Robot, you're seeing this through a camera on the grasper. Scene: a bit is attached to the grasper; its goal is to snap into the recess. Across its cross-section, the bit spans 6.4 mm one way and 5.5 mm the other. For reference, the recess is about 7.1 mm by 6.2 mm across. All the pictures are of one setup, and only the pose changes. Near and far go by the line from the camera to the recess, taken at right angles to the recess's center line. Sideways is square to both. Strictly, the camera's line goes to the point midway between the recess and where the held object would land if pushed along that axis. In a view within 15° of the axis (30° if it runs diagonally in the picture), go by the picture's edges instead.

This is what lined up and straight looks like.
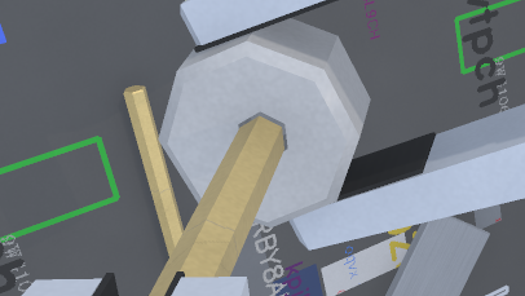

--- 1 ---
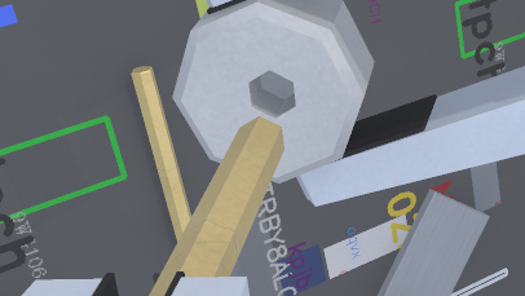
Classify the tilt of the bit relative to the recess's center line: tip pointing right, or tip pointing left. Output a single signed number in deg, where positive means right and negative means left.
0

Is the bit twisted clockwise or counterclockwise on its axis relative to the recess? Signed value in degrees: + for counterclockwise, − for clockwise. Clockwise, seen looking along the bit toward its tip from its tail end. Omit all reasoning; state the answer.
0
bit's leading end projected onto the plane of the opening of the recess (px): (275, 110)
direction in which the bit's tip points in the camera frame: [-0.03, -0.48, 0.88]

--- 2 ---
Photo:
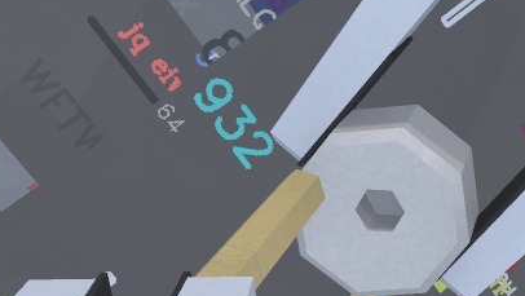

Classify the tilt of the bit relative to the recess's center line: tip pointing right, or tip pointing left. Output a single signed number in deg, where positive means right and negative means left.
0

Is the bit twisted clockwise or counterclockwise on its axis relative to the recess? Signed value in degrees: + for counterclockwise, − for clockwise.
-15
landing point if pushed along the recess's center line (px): (314, 177)
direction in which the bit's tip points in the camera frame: [0.05, -0.35, 0.94]

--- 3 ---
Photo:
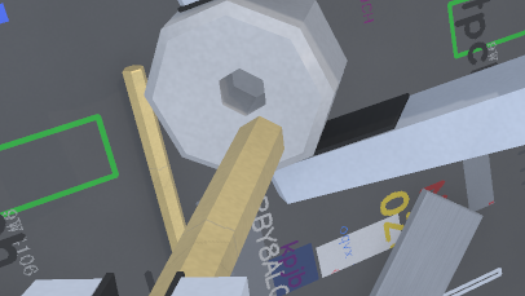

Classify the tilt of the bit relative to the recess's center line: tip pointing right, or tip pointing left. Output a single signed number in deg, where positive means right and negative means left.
0

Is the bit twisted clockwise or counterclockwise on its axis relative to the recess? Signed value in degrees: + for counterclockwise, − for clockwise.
0
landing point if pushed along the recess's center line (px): (278, 107)
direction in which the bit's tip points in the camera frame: [-0.03, -0.48, 0.88]

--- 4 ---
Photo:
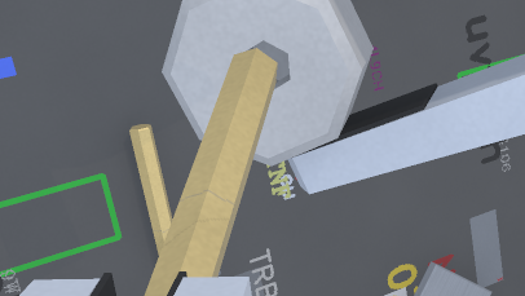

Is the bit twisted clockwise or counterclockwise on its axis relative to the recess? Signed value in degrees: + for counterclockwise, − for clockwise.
-13
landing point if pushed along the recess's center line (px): (265, 57)
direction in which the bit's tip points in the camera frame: [-0.02, -0.64, 0.77]

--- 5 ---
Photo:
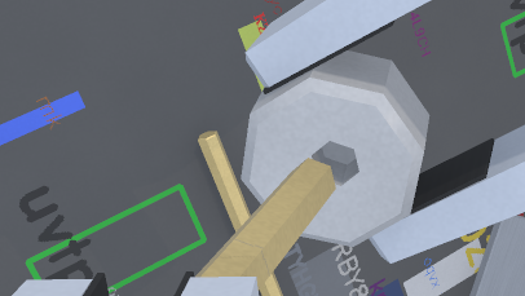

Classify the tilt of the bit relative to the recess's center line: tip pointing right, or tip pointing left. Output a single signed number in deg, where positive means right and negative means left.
8

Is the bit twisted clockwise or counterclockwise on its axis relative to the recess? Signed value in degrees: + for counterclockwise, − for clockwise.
1
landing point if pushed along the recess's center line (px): (323, 152)
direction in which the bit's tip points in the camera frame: [0.07, -0.38, 0.92]

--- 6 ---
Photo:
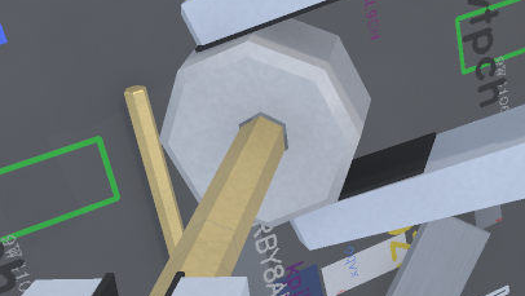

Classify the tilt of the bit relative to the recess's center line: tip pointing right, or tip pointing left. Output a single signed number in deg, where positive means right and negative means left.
0

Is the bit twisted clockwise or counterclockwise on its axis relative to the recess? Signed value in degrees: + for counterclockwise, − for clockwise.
0
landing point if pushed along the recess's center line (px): (263, 136)
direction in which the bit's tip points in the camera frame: [-0.03, -0.48, 0.88]

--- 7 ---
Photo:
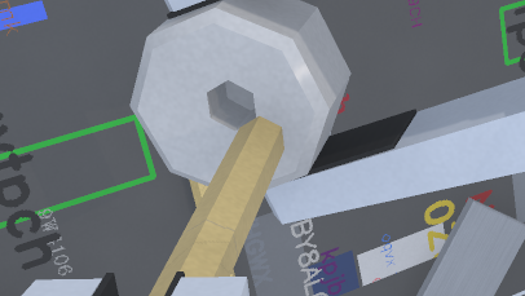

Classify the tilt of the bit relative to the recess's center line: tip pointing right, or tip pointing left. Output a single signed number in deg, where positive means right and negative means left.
-5

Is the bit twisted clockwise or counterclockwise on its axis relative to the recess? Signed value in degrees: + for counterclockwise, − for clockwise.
0
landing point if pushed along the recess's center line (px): (263, 136)
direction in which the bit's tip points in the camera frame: [-0.03, -0.48, 0.88]
